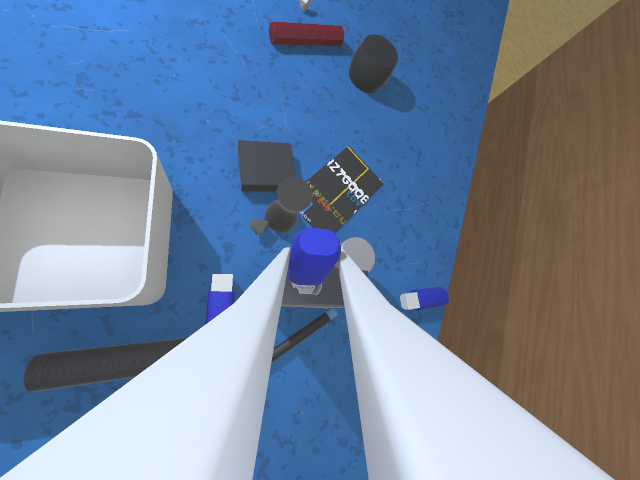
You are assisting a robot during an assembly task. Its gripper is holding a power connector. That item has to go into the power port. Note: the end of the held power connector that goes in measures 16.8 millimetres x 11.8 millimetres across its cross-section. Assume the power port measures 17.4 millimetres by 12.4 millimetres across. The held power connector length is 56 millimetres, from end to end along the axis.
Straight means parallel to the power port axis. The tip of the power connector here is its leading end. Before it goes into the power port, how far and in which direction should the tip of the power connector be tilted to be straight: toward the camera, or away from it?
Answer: 4° toward the camera

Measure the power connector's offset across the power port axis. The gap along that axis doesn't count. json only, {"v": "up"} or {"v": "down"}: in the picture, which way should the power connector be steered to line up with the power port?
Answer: {"v": "down"}

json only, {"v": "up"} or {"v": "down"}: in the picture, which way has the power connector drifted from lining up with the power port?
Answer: {"v": "up"}

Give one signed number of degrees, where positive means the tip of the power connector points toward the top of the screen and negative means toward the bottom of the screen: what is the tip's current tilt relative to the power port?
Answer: -13

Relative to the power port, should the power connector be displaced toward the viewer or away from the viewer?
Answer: Away from the viewer
